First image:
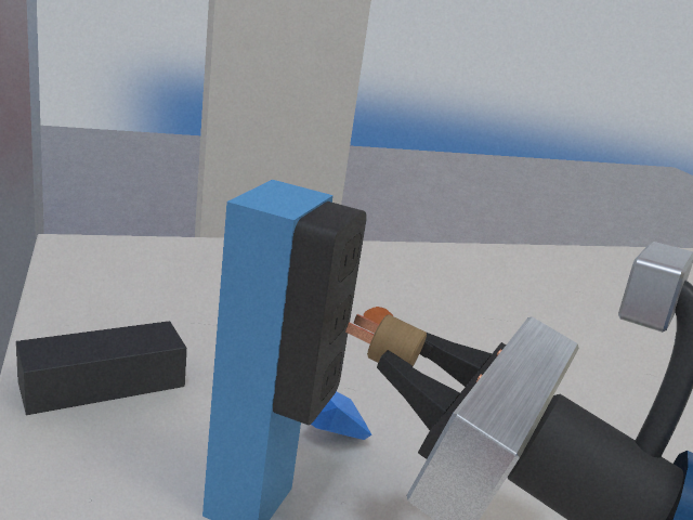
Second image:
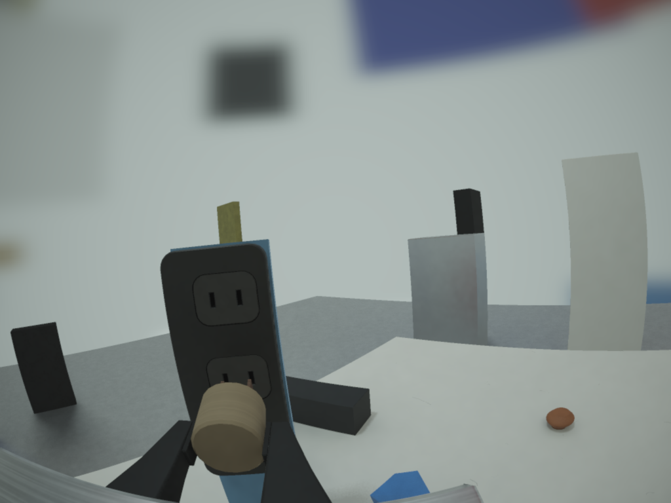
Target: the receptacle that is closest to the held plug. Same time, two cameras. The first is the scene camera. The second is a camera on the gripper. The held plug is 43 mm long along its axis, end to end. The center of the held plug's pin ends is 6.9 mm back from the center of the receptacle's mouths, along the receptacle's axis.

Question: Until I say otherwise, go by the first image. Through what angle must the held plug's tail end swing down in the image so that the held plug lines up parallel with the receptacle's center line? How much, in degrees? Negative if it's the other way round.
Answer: -8

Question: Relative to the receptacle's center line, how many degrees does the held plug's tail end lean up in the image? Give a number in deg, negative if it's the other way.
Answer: -8

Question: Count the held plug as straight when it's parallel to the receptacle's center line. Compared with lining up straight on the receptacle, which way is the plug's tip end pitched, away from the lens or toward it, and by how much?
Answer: Toward the lens, 3°
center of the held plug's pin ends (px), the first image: [351, 322]
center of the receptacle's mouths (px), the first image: [340, 319]
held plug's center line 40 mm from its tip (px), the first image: [412, 352]
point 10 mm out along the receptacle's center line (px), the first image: [356, 324]
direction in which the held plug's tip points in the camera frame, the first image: [-0.88, -0.41, 0.24]
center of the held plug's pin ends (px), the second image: [237, 385]
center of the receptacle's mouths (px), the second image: [238, 379]
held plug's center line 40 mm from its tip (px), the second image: [228, 445]
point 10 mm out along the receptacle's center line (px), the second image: [236, 388]
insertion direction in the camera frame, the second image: [-0.19, -0.02, 0.98]
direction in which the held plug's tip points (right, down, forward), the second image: [-0.18, -0.18, 0.97]
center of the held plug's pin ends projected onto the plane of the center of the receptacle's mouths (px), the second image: [238, 379]
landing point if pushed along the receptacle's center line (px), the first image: [340, 319]

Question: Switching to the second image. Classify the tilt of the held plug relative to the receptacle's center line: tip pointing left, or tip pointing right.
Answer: left

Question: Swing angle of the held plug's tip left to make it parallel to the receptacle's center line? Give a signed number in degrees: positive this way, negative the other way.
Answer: -2
